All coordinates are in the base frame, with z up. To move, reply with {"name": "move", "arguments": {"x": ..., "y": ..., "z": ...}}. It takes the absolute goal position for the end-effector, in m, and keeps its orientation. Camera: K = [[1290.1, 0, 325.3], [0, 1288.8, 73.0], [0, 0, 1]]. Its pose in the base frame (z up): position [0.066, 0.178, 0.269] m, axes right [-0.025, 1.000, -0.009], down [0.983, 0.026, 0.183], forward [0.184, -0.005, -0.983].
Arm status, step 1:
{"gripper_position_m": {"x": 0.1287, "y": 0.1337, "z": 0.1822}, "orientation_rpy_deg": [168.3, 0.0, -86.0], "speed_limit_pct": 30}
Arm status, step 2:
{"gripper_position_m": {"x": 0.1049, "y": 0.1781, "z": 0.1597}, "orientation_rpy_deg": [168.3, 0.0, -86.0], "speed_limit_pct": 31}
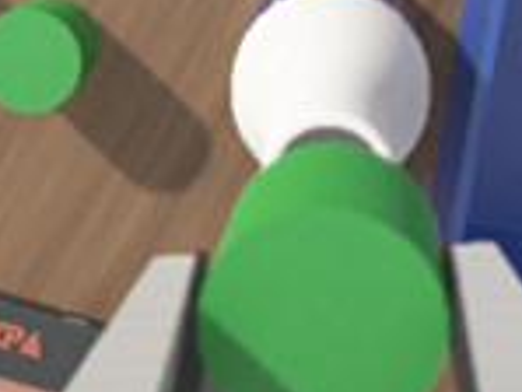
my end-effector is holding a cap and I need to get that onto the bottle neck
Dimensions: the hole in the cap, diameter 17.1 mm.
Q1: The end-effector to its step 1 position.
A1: {"name": "move", "arguments": {"x": 0.1287, "y": 0.1337, "z": 0.1822}}
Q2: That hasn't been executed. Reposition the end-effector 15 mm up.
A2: {"name": "move", "arguments": {"x": 0.1049, "y": 0.1781, "z": 0.1747}}
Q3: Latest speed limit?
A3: 31%
